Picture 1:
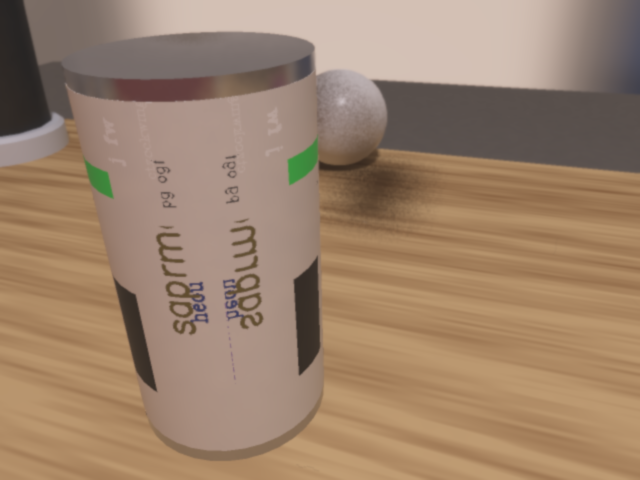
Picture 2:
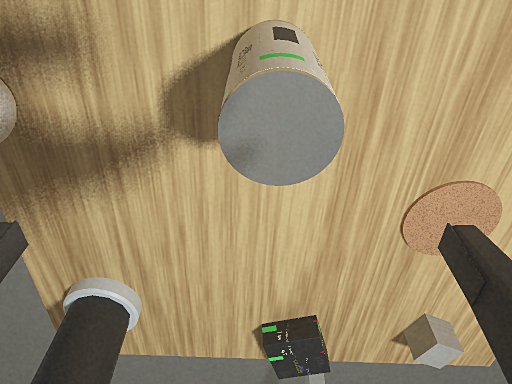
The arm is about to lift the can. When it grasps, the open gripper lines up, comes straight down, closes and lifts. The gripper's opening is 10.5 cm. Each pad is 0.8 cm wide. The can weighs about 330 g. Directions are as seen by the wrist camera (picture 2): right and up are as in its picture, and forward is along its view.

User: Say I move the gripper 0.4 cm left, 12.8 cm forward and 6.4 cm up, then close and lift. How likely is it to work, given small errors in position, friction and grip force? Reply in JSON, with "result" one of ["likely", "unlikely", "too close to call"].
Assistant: {"result": "unlikely"}

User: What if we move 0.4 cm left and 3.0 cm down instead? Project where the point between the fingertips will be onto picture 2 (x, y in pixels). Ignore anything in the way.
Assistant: [217, 352]

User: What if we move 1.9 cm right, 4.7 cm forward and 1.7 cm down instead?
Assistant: [290, 264]
